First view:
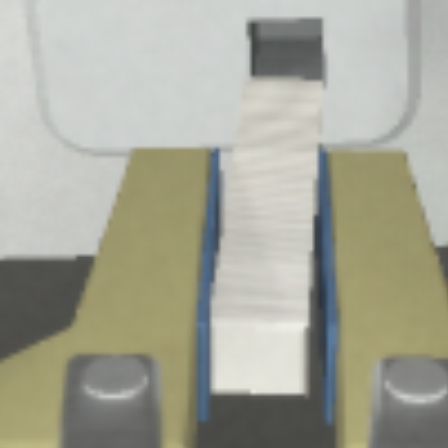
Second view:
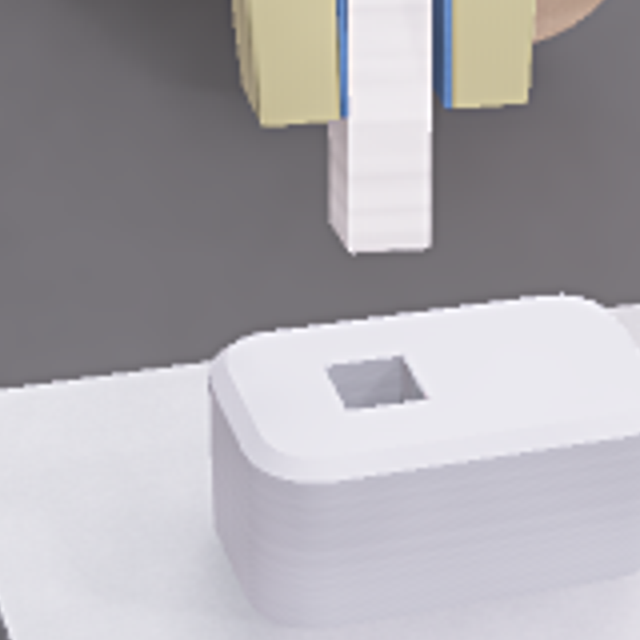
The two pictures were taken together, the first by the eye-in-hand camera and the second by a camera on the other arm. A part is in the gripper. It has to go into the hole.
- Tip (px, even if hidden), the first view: (283, 109)
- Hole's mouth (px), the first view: (287, 54)
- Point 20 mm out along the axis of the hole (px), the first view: (283, 123)
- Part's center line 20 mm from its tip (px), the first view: (272, 223)
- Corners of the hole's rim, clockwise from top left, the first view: (248, 21), (322, 18), (324, 87), (252, 89)
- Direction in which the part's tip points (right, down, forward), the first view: [0.04, -0.58, 0.81]
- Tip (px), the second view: (379, 237)
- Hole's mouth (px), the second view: (374, 381)
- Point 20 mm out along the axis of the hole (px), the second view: (377, 216)
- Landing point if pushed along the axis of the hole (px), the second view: (376, 384)
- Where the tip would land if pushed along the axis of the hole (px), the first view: (286, 49)

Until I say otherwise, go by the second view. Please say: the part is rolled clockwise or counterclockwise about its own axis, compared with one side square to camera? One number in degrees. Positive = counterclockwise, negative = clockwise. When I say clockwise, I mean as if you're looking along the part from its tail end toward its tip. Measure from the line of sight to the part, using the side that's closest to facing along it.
+14

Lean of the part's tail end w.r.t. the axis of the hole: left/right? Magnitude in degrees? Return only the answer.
1° left

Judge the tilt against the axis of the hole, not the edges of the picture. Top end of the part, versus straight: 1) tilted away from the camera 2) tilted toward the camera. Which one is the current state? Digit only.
1

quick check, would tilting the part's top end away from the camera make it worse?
yes

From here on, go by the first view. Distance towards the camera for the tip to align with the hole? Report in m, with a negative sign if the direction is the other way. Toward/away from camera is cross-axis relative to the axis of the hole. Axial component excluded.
-0.0007
